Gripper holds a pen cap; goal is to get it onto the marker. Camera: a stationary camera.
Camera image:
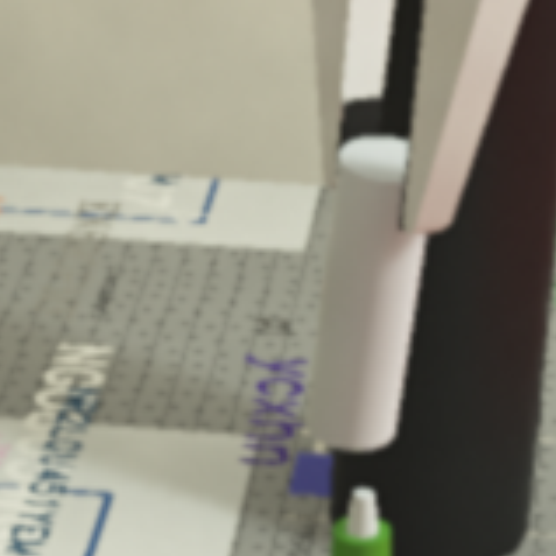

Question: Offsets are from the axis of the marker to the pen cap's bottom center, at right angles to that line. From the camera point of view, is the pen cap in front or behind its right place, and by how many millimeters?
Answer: Behind, 2.2 mm

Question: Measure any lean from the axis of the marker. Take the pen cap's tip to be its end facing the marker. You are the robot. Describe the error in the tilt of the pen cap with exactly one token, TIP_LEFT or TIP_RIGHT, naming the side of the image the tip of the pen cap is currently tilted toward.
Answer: TIP_LEFT

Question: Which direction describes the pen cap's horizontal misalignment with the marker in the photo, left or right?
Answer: Left

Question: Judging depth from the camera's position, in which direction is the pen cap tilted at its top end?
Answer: Toward the camera's position
